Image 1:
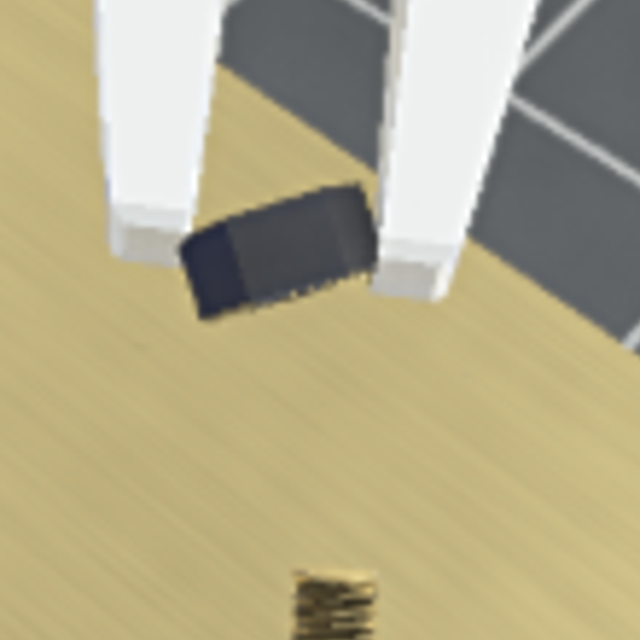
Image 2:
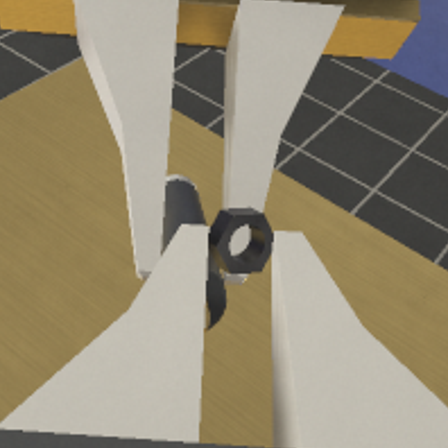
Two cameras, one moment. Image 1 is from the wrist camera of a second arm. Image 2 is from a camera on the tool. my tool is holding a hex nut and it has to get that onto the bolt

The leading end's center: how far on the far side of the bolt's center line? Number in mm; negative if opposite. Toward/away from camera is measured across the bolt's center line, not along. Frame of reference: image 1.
-20
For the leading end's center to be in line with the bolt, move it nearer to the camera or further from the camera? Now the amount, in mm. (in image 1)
Further, 20 mm
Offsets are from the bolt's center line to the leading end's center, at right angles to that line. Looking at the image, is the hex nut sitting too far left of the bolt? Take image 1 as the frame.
Yes
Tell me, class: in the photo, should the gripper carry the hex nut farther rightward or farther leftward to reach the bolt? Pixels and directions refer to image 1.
It should carry it farther rightward.
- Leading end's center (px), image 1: (295, 296)
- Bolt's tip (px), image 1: (336, 570)
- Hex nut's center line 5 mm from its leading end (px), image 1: (268, 212)
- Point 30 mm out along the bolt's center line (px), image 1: (361, 110)
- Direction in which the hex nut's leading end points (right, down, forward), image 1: [0.30, 0.95, 0.02]
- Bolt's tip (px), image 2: (194, 319)
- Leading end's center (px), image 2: (233, 236)
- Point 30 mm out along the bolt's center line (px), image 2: (205, 385)
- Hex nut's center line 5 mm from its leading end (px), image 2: (247, 244)
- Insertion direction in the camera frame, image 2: [-0.07, -0.04, 1.00]
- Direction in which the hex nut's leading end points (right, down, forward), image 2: [-0.42, -0.06, 0.91]
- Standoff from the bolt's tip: 17 mm
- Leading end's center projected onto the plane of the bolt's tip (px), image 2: (225, 214)
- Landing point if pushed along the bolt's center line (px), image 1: (279, 592)
